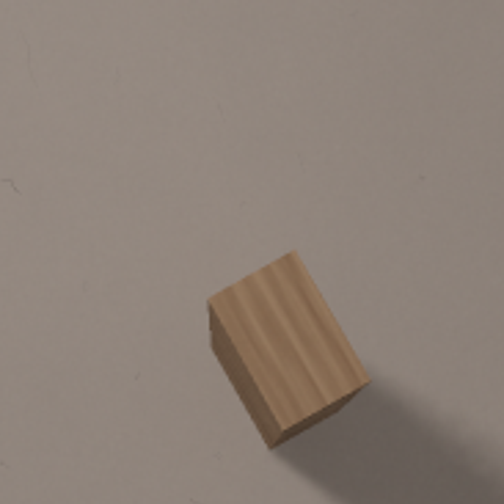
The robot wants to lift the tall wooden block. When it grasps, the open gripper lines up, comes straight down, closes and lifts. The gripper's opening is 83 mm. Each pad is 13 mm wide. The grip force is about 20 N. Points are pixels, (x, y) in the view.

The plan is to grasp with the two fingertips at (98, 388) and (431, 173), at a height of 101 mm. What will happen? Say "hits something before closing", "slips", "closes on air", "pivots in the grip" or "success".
closes on air
